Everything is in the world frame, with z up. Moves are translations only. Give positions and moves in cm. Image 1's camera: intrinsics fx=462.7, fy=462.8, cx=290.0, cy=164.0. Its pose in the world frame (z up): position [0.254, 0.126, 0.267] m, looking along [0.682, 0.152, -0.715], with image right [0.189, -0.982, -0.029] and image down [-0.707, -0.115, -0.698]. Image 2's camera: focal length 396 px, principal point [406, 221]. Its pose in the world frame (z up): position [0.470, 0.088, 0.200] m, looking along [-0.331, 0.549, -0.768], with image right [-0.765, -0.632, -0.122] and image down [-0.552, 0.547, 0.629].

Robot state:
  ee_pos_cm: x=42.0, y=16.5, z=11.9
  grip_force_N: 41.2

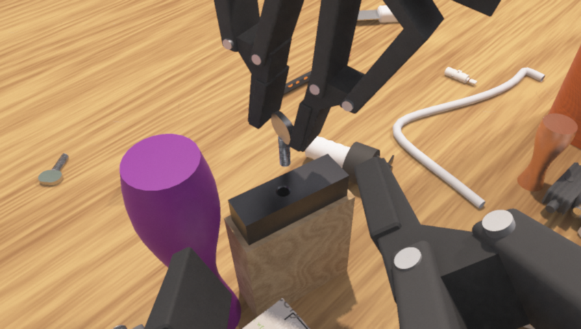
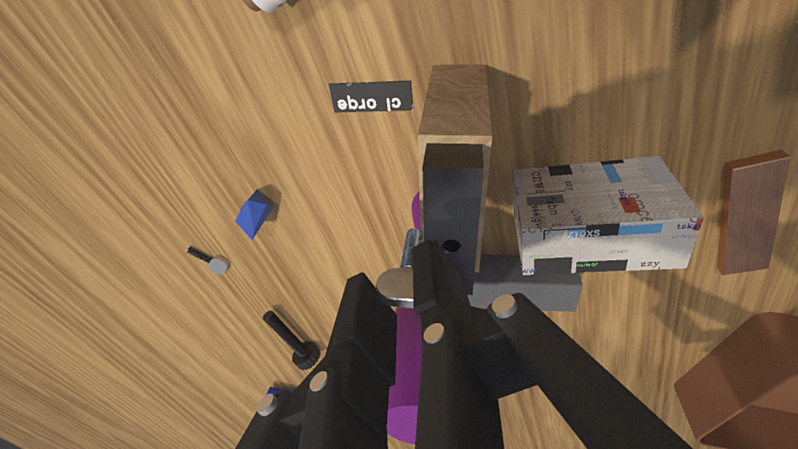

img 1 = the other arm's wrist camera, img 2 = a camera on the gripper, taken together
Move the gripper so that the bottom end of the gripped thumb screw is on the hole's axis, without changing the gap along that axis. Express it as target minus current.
x=-1.6, y=-0.2, z=0.0
